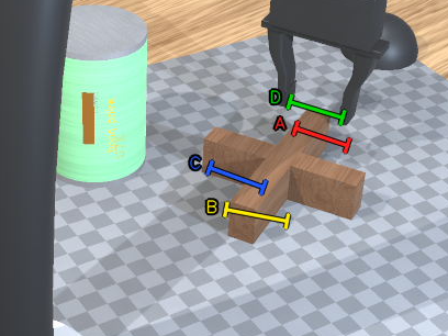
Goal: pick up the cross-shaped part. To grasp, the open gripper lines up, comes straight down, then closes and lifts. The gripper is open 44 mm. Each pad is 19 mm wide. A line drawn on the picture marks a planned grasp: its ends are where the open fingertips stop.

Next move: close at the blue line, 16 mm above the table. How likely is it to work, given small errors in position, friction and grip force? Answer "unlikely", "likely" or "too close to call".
unlikely
